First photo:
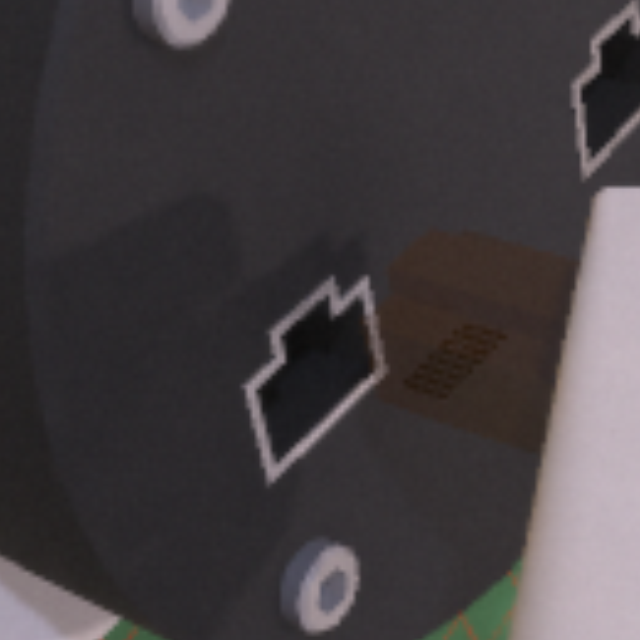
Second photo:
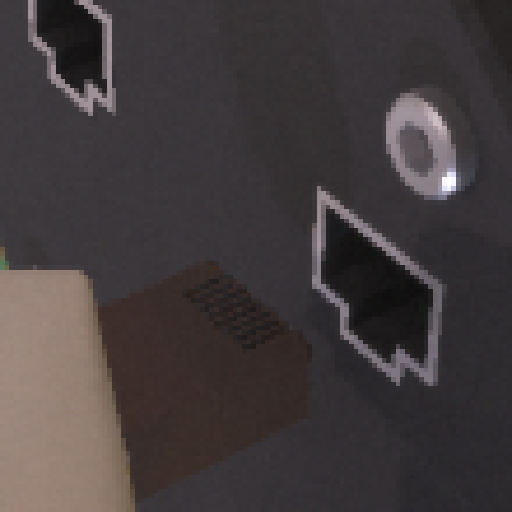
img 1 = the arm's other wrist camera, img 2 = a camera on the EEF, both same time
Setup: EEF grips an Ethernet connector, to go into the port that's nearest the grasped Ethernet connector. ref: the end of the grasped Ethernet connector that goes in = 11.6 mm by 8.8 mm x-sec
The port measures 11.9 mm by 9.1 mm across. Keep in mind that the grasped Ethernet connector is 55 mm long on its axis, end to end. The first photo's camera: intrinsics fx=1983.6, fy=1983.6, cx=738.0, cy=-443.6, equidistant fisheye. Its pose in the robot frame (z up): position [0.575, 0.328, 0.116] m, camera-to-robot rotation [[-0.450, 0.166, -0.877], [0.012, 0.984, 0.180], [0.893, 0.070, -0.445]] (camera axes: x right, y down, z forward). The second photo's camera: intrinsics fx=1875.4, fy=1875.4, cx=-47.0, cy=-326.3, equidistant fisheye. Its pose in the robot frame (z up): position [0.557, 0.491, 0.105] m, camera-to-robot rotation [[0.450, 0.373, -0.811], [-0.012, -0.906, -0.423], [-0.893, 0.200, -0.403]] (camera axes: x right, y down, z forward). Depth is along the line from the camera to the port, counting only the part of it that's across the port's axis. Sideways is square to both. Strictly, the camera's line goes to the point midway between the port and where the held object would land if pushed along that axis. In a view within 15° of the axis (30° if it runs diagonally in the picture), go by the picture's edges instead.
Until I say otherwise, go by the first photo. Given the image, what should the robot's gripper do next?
Swing the Ethernet connector's rear end 2.5 degrees away from the viewer, pivoting on its tip. Shift the Ethernet connector 7 mm toward the bottom of the picture. Then push it straight in.
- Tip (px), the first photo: (419, 312)
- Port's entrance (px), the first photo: (318, 378)
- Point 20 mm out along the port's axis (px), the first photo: (572, 465)
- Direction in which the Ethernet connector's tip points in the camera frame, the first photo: [-0.87, -0.05, 0.48]
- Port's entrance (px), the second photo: (375, 285)
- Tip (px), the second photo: (261, 335)
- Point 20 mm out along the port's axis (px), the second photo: (118, 394)
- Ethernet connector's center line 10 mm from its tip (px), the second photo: (138, 393)
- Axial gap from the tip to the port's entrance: 6 mm
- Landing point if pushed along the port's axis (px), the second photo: (332, 304)
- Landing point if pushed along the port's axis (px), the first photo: (346, 289)
